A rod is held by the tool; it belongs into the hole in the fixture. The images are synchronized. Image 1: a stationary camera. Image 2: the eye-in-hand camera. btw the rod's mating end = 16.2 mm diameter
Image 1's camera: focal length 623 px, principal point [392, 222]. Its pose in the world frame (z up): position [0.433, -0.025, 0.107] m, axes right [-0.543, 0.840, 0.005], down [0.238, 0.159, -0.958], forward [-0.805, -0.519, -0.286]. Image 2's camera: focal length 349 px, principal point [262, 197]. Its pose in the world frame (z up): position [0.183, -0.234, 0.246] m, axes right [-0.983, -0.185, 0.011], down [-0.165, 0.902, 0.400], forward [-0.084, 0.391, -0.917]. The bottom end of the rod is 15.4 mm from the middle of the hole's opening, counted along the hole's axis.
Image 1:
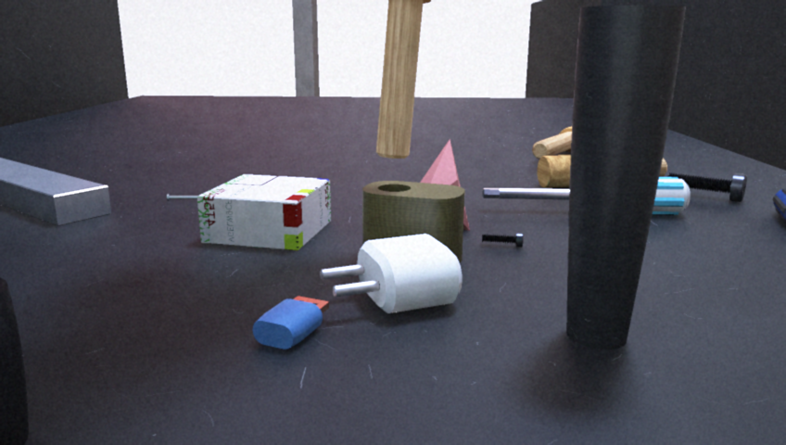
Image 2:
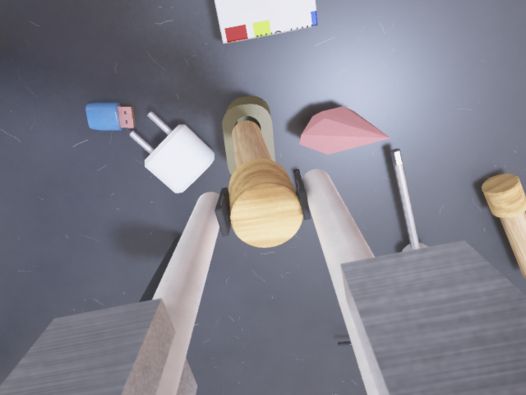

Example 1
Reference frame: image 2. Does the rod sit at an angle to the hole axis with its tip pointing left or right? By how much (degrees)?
6 deg left
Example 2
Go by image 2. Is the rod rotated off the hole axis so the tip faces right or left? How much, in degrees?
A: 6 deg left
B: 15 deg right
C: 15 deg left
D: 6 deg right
A
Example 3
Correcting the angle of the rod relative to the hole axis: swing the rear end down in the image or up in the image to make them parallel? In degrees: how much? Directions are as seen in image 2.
3 deg up
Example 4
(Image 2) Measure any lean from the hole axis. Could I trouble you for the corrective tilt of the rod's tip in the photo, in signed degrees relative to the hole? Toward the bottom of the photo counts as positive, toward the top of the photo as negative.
+3°
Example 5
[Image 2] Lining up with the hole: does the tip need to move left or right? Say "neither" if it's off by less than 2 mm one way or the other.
neither
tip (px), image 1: [392, 156]
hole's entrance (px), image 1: [394, 187]
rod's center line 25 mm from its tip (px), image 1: [396, 104]
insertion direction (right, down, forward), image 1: [-0.01, 0.96, 0.29]
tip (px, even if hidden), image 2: [246, 133]
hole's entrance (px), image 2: [247, 129]
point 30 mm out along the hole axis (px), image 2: [245, 142]
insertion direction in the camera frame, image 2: [-0.01, -0.40, 0.92]
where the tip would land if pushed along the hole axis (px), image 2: [247, 128]
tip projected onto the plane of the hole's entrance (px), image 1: [392, 187]
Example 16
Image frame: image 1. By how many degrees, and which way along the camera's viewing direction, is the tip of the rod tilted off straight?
4° toward the camera
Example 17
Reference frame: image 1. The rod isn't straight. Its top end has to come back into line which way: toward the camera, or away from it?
toward
